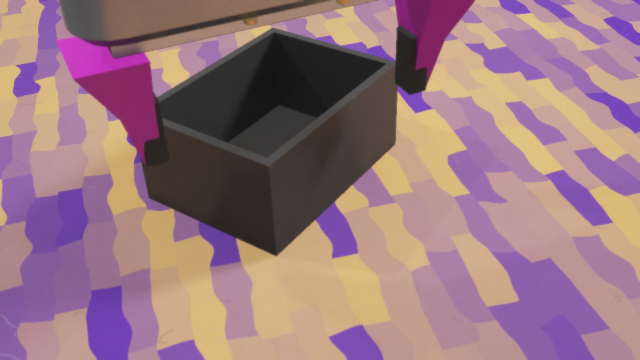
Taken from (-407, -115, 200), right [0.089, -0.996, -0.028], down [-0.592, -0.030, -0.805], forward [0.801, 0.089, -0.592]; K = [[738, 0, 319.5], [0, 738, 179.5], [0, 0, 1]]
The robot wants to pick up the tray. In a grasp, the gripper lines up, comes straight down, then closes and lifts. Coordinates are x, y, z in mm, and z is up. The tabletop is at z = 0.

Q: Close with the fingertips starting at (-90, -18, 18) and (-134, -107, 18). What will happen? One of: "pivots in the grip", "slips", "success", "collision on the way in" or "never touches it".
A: success
